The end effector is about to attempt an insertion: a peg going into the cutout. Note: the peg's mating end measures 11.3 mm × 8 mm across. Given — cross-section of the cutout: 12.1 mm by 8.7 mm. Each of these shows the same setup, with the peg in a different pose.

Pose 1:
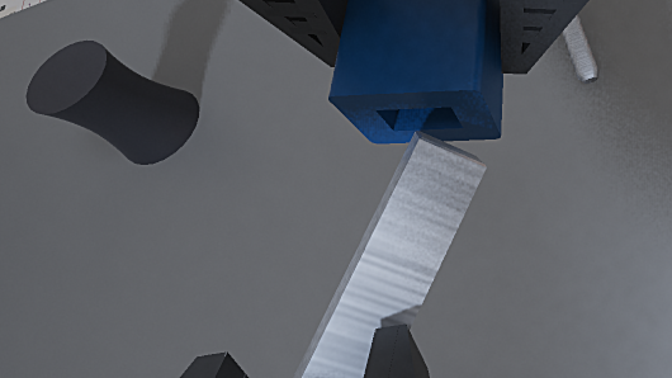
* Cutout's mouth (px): (421, 119)

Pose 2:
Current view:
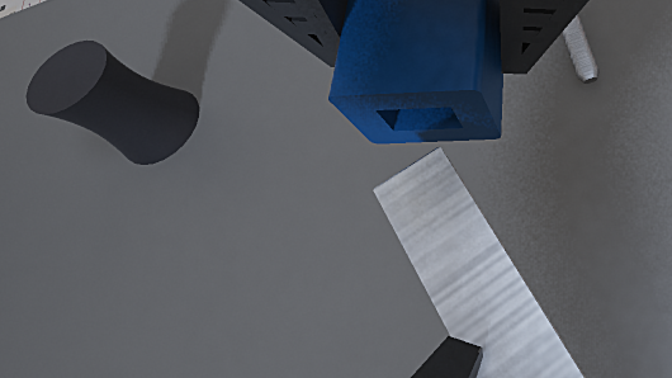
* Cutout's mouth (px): (421, 119)

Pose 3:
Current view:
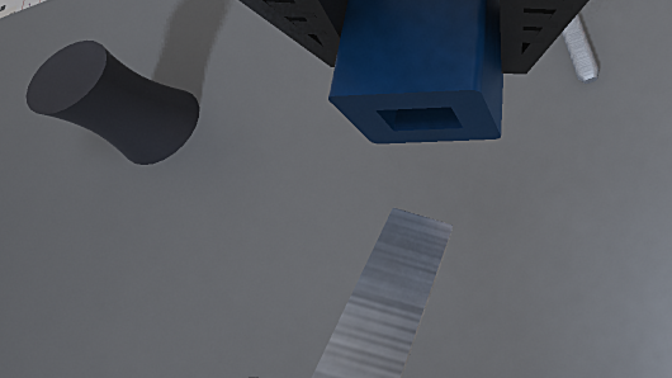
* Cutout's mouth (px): (421, 119)

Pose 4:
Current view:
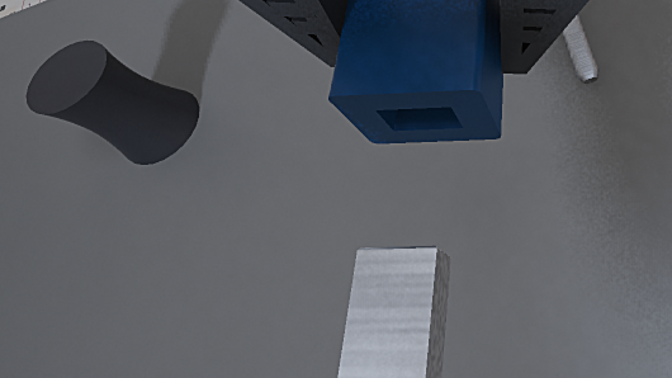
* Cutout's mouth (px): (421, 119)

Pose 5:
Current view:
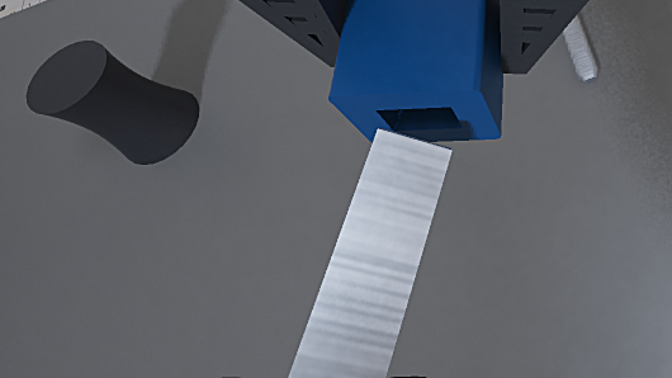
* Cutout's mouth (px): (421, 119)
